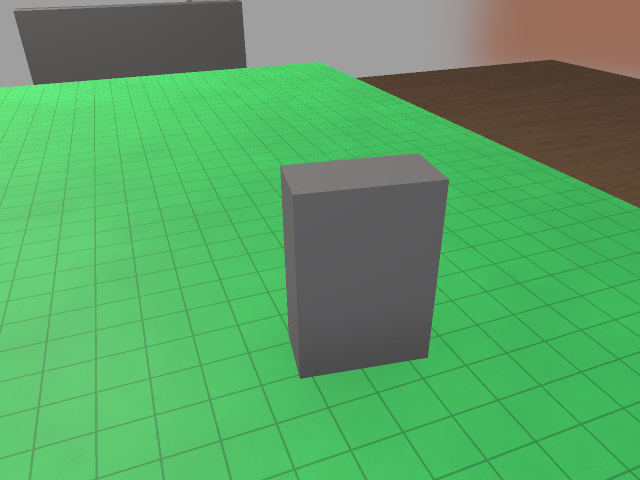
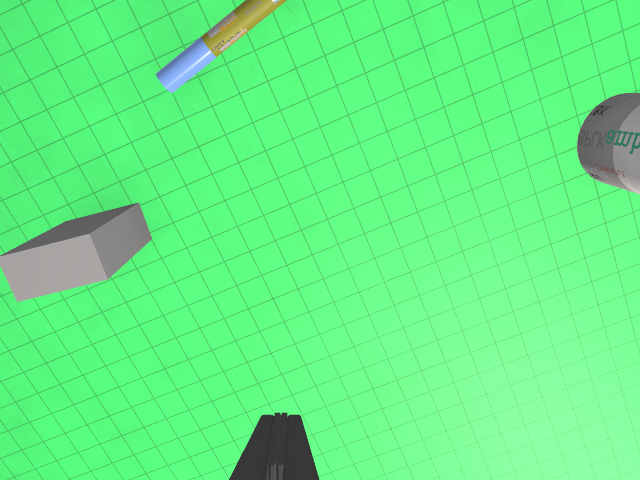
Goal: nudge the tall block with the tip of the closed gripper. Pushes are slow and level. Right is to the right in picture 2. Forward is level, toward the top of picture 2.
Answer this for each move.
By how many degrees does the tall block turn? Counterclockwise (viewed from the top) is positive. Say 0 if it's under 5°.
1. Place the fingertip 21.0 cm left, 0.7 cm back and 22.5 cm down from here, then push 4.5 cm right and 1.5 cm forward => -20
